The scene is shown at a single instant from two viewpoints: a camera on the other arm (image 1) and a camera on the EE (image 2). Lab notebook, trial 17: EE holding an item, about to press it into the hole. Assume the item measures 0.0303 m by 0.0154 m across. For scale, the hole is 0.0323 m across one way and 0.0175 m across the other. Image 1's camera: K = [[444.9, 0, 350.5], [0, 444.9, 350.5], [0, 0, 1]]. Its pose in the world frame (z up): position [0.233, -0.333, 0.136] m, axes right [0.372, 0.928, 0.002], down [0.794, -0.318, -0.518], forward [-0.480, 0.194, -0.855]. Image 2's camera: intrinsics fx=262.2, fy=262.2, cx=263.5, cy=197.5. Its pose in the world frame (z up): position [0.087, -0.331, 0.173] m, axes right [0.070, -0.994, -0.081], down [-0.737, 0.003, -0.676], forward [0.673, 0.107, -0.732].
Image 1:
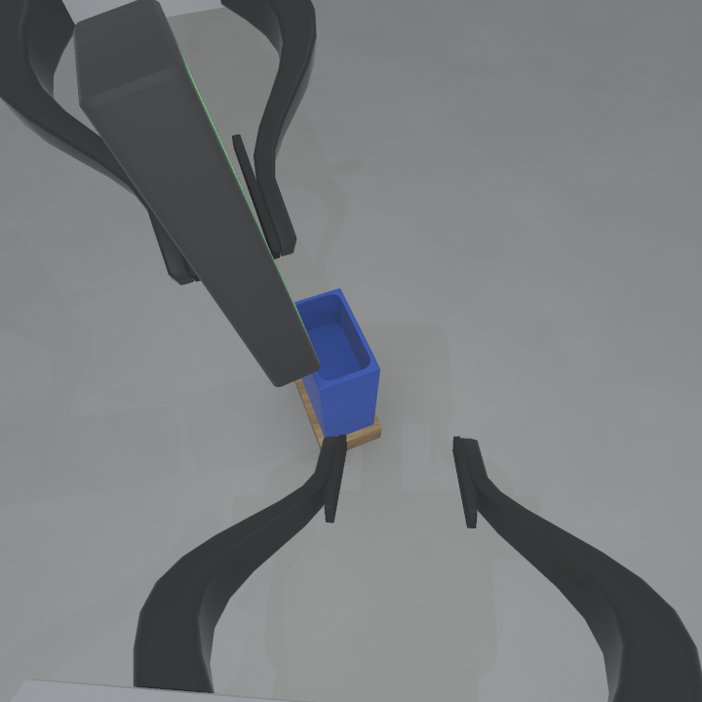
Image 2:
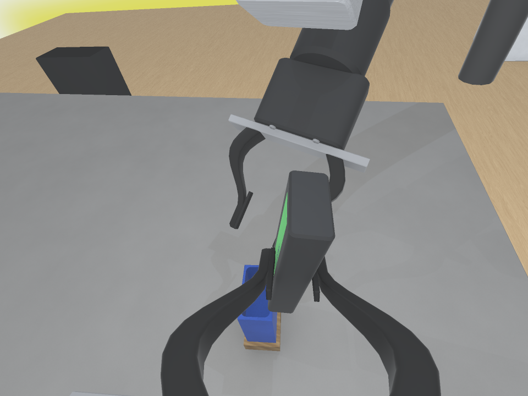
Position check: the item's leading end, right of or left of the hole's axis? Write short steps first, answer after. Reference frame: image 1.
Lower end at (284, 342), hole at (330, 334)
Gap along the axis ≈ 5.1 mm
Pushed straight in, it lands at (286, 350)
Its miss has a component of 45.5 px left
Scale that way ≈ 3.04 px/mm
Offset = 45.5 / 3.04 = 15.0 mm
Answer: Left
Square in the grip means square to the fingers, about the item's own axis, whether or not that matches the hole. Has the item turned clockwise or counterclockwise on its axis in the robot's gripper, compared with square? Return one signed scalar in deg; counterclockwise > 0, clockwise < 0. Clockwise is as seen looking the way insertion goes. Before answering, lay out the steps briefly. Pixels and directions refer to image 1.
Across its lower end, its midline runs from (264, 351) to (304, 334)
Square in the fingers, that would run from (264, 351) to (304, 333)
So it's rolled about 0°
Answer: 0
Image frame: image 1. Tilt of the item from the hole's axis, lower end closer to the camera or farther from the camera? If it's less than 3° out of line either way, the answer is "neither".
neither
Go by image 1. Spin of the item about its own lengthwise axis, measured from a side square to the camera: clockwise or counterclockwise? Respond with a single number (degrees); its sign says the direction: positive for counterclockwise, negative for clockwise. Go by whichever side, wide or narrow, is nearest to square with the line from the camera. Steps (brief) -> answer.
Across its lower end, its midline runs from (264, 351) to (304, 334)
Square to the camera, that would run from (265, 352) to (303, 332)
So it's rolled about 6° clockwise
Answer: -6
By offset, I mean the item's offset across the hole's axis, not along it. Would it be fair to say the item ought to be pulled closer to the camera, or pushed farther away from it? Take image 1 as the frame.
pushed
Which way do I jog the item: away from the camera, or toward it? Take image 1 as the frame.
away
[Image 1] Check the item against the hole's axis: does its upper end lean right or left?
Left
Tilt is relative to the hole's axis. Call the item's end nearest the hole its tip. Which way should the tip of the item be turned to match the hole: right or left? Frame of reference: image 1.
Left
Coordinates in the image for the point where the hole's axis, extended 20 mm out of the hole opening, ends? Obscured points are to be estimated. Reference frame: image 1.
(327, 297)
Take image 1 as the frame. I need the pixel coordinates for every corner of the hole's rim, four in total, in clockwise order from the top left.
(290, 306), (337, 291), (373, 365), (322, 383)
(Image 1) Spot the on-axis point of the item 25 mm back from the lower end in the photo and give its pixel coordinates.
(257, 293)
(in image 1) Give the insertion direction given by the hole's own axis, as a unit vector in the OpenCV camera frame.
[0.00, 0.52, 0.86]
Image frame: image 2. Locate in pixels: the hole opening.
(257, 290)
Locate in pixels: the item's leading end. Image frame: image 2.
(281, 286)
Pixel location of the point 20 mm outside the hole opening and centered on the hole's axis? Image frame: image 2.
(253, 275)
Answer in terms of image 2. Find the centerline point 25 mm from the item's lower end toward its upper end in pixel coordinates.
(286, 270)
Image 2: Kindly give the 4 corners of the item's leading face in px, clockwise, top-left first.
(271, 264), (292, 266), (292, 312), (269, 310)
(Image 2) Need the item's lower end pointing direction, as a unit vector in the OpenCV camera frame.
[-0.07, 0.62, 0.78]
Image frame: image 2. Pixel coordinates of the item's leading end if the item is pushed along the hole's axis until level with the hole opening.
(281, 290)
